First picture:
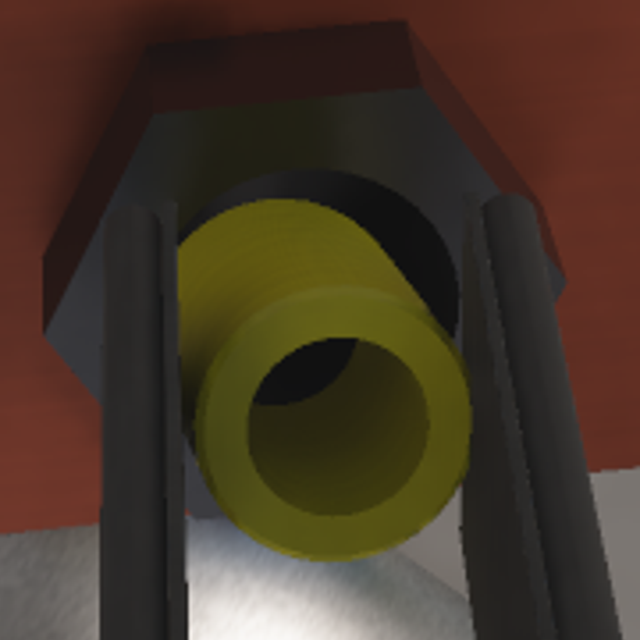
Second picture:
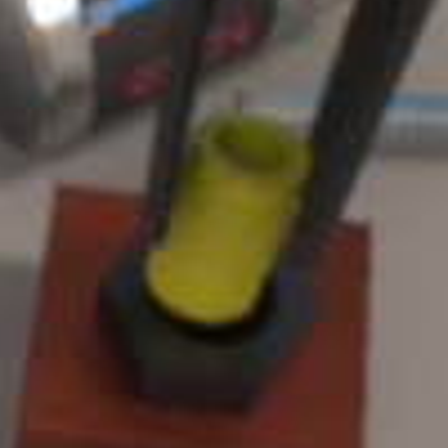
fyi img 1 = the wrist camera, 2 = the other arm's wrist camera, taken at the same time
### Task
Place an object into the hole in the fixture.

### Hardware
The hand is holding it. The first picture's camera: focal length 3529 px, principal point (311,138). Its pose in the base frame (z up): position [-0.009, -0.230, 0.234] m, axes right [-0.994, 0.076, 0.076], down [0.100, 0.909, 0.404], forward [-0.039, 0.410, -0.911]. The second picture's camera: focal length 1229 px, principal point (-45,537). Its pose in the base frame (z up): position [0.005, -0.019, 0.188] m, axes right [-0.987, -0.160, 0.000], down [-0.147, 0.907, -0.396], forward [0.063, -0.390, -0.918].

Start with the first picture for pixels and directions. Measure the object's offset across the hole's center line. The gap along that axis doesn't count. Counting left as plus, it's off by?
1.9 mm
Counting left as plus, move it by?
-1.9 mm
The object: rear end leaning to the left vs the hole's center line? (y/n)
no
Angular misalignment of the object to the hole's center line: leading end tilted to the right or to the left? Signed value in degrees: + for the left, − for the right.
6
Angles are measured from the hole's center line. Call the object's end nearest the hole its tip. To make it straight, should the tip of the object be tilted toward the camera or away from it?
The tip should be tilted 12° toward the camera.
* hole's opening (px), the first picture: (306,309)
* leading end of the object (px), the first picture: (277,325)
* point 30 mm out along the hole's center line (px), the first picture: (347,552)
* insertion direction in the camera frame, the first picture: [-0.08, -0.40, 0.91]
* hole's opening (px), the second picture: (211,290)
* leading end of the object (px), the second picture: (201,280)
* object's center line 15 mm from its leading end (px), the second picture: (233,199)
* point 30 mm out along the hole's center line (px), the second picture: (257,152)
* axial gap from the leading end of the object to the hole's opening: 2.0 mm
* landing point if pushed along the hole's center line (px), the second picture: (198,288)
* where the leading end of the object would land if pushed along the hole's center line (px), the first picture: (275,310)
